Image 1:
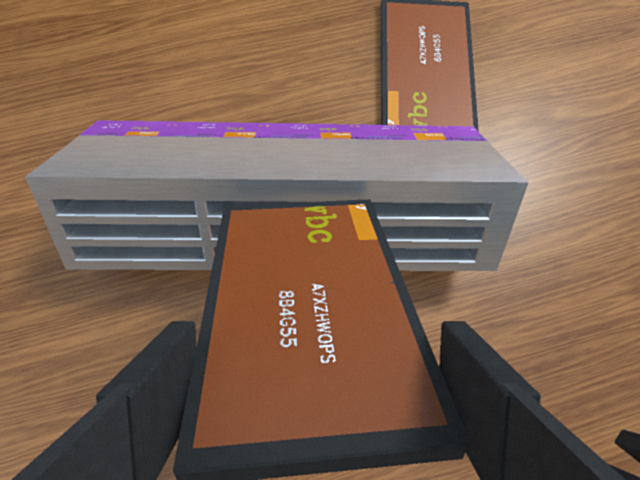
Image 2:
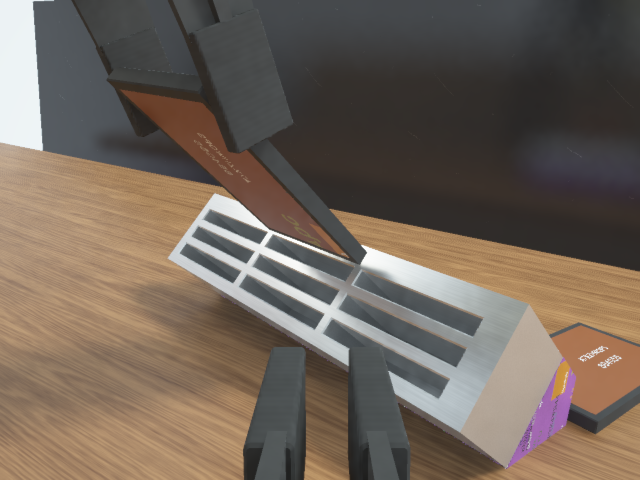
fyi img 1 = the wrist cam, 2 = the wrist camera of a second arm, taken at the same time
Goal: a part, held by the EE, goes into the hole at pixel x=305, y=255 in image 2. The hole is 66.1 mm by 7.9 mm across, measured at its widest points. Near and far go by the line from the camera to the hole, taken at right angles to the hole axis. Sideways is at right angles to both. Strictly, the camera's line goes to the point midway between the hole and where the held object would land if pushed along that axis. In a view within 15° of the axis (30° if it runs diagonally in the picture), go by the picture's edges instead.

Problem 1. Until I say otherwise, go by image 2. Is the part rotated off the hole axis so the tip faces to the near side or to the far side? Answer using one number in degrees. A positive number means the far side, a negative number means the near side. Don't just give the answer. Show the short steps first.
Tip at (315, 240)
50 mm back along its center line: (257, 182)
If it were straight, that would be at (252, 181)
The difference has a component of 4.4 px to the near side
At about 1.24 px/mm, that's 4.4 / 1.24 = 3.5 mm
Its rear end leans asin(3.5 / 50) = 4° that way, so its tip points to the far side
So: 4
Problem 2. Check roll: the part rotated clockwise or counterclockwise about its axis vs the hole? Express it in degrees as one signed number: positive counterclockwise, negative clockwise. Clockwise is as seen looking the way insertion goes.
1
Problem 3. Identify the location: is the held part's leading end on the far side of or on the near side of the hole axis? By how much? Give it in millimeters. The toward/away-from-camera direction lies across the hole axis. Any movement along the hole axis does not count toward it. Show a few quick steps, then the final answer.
Image 2: tip at (315, 240), hole at (305, 255)
Image 1: tip at (298, 208), hole at (276, 209)
Let g be the gap along the axis, d the offset away from image 2's camera, and s the offset downward in image 2
s ≈ -8.9 mm
In image 2 it looks 1.5 mm out along the axis: 0.75 g + 0.66 d + 0.01 s = 1.5
In image 1 it looks 9.8 mm across the axis (right is positive): -0.99 d - 0.1 s = 9.8
Solving: g = 10.0 mm, d = -9.0 mm
So: near side, 9.0 mm
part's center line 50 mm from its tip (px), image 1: (306, 280)
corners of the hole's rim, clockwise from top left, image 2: (272, 234), (353, 267), (344, 280), (265, 246)
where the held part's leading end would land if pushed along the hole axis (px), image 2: (325, 251)
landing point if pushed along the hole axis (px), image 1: (298, 198)
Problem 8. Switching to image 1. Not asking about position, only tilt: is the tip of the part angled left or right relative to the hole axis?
left
